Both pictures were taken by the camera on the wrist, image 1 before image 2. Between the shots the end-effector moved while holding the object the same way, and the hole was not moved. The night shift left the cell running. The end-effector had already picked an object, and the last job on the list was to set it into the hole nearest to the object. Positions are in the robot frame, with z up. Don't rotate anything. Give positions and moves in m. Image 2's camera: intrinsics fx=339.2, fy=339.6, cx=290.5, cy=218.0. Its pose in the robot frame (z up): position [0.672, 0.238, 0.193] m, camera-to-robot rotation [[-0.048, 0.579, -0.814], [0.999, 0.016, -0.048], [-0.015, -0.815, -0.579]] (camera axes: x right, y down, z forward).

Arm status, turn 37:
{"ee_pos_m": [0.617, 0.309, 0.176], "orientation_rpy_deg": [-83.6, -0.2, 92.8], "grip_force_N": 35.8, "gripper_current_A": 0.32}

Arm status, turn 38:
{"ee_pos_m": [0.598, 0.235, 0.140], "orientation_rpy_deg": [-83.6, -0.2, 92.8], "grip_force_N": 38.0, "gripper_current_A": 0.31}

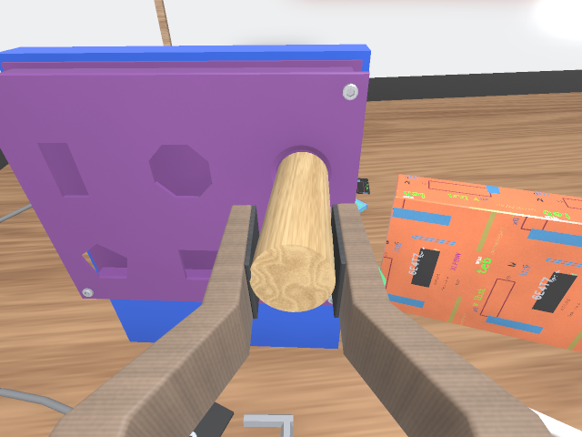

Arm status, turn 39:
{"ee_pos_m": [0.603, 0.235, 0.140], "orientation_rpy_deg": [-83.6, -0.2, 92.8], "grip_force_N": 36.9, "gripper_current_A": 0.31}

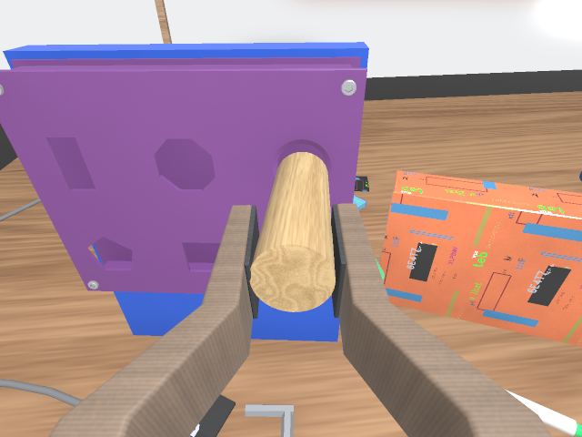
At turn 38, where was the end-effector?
[0.598, 0.235, 0.140]

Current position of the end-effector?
[0.603, 0.235, 0.140]
